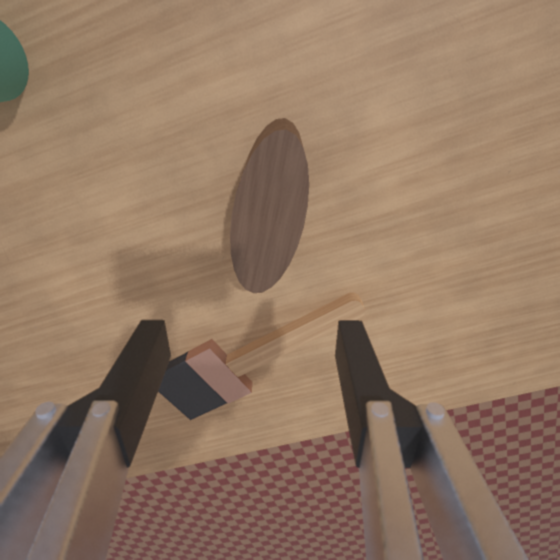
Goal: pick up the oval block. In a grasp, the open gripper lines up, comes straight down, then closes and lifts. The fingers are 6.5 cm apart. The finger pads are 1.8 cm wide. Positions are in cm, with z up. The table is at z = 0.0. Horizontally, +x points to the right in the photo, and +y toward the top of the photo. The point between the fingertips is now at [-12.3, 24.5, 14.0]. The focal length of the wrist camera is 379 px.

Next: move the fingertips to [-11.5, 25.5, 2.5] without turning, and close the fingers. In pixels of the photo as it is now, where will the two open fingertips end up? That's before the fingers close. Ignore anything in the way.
[224, 208] and [326, 209]

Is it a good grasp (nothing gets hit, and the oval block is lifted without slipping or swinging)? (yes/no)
yes

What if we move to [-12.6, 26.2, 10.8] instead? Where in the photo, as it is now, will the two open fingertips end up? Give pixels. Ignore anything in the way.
[174, 259] and [323, 260]

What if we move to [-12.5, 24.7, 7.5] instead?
[195, 256] and [317, 257]

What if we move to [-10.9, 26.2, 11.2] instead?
[212, 264] and [364, 264]

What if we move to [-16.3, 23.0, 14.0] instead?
[77, 367] and [237, 368]

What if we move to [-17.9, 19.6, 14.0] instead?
[60, 423] and [204, 423]

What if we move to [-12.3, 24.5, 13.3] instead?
[172, 327] and [334, 327]

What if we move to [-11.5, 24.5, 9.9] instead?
[206, 284] and [342, 284]

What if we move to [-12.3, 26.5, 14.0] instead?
[159, 293] and [340, 294]
